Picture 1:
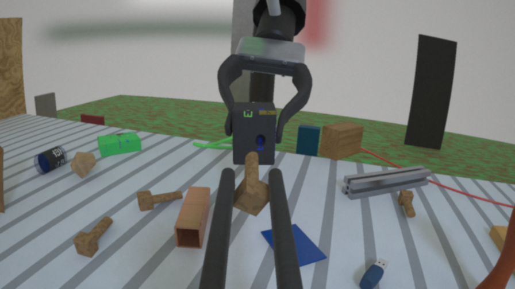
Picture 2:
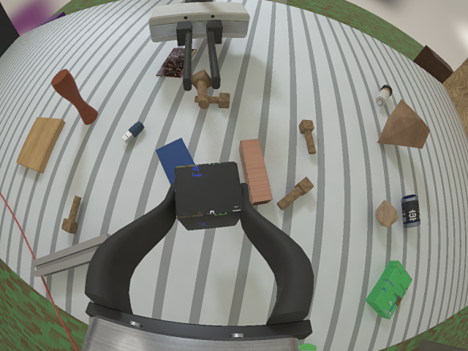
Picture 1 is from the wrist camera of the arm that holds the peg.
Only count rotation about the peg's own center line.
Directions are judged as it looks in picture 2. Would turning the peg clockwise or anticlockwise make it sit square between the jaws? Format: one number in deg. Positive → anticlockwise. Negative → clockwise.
-31

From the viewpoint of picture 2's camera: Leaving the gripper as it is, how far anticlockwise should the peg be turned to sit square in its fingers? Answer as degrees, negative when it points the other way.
-31

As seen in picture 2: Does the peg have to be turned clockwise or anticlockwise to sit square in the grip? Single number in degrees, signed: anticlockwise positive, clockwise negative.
-31
